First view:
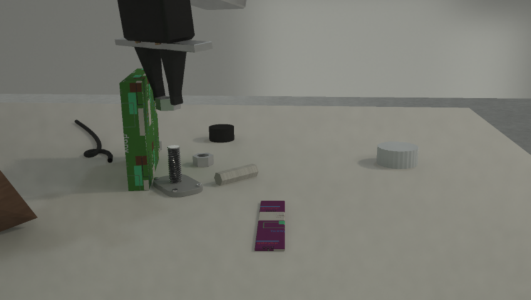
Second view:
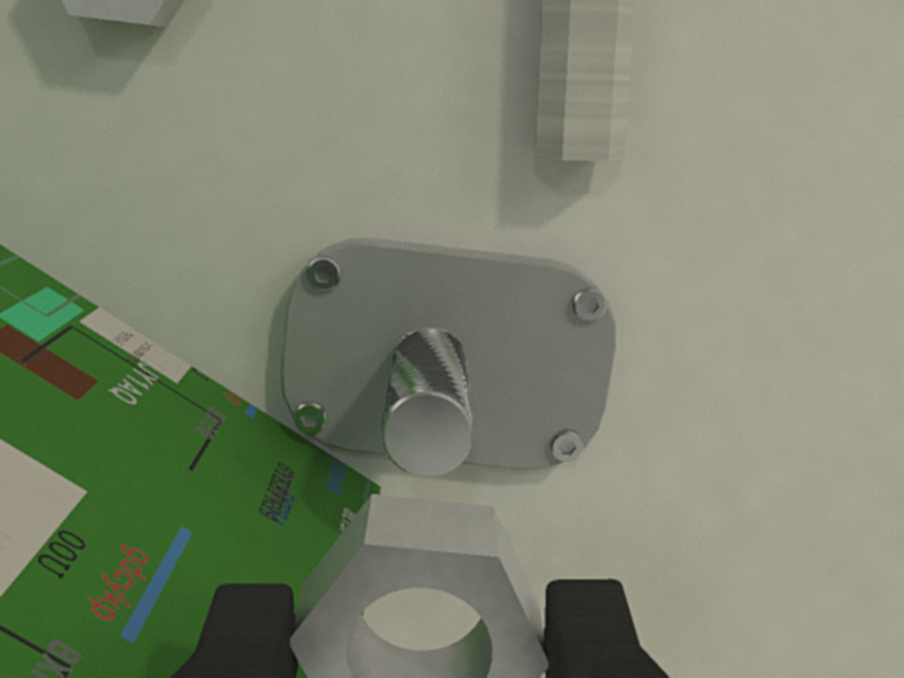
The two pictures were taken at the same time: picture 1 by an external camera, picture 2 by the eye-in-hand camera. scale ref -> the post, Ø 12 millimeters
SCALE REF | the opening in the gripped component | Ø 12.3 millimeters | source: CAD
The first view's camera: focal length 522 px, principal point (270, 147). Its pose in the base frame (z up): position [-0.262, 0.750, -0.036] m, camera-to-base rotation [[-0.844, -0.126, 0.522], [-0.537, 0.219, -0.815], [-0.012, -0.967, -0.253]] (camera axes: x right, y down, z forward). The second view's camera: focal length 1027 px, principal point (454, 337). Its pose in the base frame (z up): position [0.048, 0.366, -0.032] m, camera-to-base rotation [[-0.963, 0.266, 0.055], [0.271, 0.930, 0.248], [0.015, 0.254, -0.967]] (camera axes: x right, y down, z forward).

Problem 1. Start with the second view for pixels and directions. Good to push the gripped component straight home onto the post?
Not yet. Shift the gripped component 0.3 cm closer to the camera. Then slide it straight on.
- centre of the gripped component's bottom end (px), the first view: (168, 108)
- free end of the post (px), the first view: (173, 146)
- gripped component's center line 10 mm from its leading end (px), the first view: (167, 97)
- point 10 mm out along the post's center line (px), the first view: (172, 135)
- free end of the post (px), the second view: (427, 435)
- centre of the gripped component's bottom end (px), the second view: (421, 592)
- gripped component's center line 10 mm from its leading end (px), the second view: (419, 652)
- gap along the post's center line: 3.5 cm
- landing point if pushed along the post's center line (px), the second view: (426, 455)
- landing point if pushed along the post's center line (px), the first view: (170, 147)
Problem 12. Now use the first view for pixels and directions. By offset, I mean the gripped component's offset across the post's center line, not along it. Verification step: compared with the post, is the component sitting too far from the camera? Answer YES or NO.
NO
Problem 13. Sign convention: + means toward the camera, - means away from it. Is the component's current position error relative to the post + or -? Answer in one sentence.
The error is +.
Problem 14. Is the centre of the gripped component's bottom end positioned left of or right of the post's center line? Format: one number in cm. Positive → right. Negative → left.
-0.2
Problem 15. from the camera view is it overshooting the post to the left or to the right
to the left
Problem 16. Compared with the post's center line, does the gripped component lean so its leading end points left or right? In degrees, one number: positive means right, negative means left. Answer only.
1
